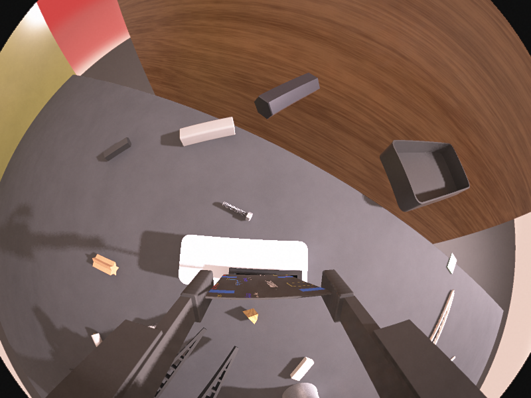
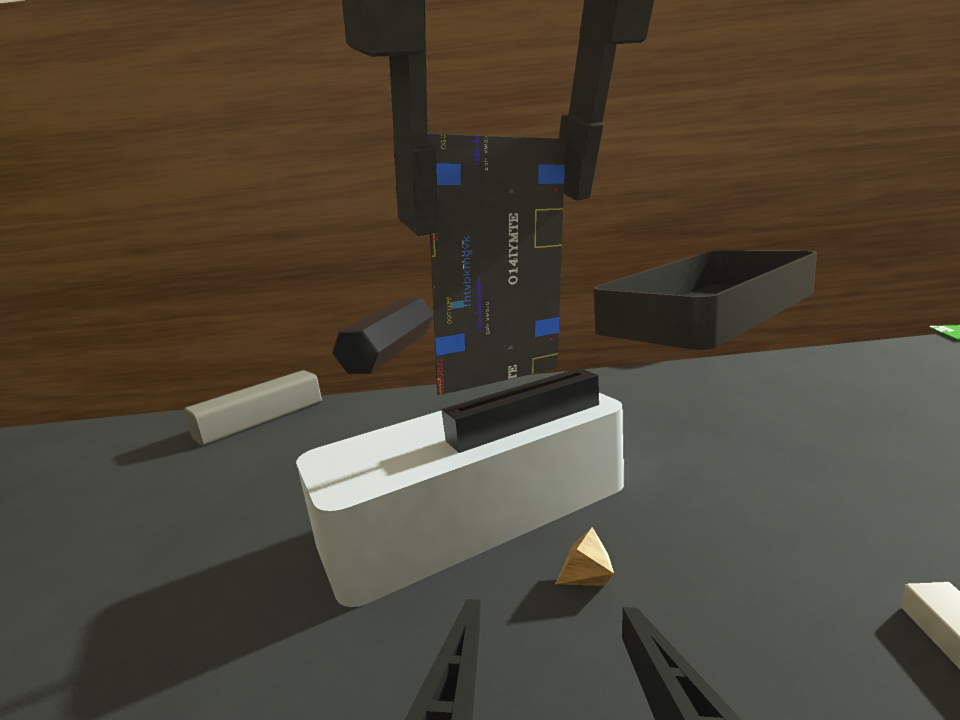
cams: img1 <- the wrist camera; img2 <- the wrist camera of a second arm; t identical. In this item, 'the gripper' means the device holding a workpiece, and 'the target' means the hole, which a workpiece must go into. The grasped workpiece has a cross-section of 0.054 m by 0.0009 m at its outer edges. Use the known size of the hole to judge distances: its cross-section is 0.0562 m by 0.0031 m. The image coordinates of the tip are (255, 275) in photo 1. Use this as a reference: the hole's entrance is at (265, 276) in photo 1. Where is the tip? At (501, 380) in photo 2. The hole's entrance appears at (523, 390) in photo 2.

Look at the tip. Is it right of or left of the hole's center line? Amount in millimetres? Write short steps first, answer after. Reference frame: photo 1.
Tip at (255, 275), hole at (265, 276)
Gap along the axis ≈ 6.2 mm
Pushed straight in, it lands at (255, 274)
Its miss has a component of 10.0 px left
Scale that way ≈ 1.14 px/mm
Offset = 10.0 / 1.14 = 8.8 mm
So: 8.8 mm left

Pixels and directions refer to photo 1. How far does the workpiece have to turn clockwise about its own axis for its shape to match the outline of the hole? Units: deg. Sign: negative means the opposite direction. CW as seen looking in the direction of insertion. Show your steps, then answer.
Across its tip, its midline runs from (225, 274) to (285, 274)
Matched to the hole, that would run from (225, 273) to (285, 276)
So it's rolled about 2° counterclockwise
So: 2

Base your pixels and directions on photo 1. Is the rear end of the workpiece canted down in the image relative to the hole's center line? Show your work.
Tip at (255, 275)
50 mm back along its center line: (262, 284)
If it were straight, that would be at (256, 279)
The difference has a component of 4.9 px down in the image
At about 1.66 px/mm, that's 4.9 / 1.66 = 3.0 mm
Its rear end leans asin(3.0 / 50) = 3° that way, so its tip points up in the image
So: Yes

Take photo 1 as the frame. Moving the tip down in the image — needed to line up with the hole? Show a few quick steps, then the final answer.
Tip at (255, 275), hole at (265, 276)
Gap along the axis ≈ 6.2 mm
Pushed straight in, it lands at (255, 274)
Its miss has a component of 1.5 px up in the image
Scale that way ≈ 1.12 px/mm
Offset = 1.5 / 1.12 = 1.3 mm
So: Yes
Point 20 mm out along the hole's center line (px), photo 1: (267, 278)
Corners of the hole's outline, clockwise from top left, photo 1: (233, 273), (297, 275), (297, 278), (233, 276)
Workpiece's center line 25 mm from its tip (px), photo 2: (501, 317)
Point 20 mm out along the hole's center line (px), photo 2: (519, 341)
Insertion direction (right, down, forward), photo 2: [0.10, 0.95, 0.30]
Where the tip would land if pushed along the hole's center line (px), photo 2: (502, 395)

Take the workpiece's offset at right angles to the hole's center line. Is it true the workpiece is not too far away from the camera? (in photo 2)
Yes

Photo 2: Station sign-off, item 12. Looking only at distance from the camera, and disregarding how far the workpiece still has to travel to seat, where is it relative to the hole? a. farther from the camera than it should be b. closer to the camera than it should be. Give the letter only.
b

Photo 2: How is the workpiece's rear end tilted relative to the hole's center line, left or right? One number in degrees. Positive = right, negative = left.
5

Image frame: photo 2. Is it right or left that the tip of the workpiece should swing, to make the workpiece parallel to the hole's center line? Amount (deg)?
5° right
